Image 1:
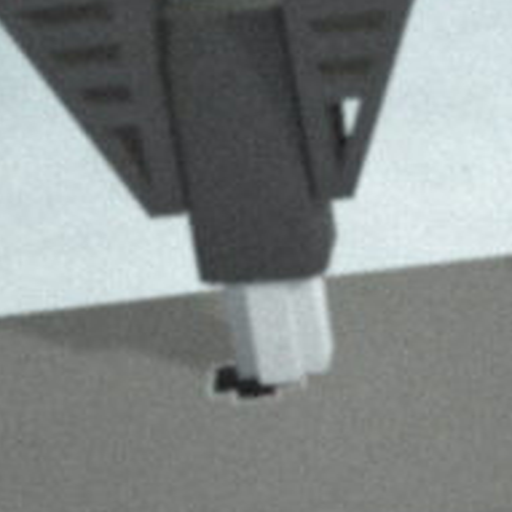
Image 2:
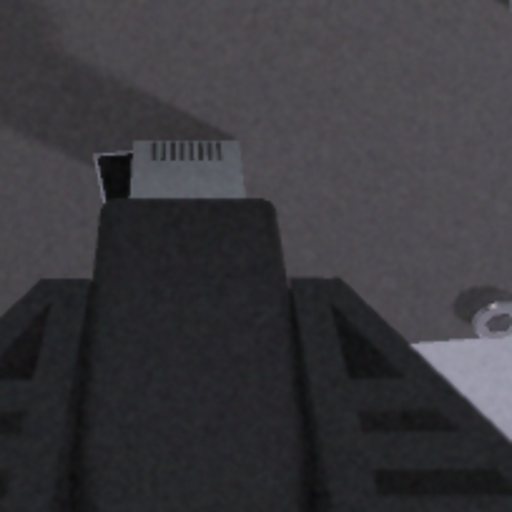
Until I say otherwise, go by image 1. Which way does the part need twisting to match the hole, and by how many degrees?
Counterclockwise, 6°

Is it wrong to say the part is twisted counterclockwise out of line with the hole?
Yes

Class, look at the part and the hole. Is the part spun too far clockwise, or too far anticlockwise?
clockwise

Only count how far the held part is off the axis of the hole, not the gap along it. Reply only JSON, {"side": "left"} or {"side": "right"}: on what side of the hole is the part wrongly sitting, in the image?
{"side": "right"}

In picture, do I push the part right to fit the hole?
No

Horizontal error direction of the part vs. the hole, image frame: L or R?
R

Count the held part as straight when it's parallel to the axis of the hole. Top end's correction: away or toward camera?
toward

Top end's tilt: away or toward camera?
away

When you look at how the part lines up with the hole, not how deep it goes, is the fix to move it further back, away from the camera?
No

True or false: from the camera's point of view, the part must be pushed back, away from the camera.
False
